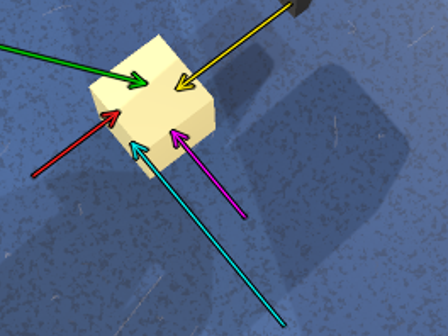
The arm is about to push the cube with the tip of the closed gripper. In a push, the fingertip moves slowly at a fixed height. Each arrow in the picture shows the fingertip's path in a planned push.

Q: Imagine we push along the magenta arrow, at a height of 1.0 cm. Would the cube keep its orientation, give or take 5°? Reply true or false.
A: true
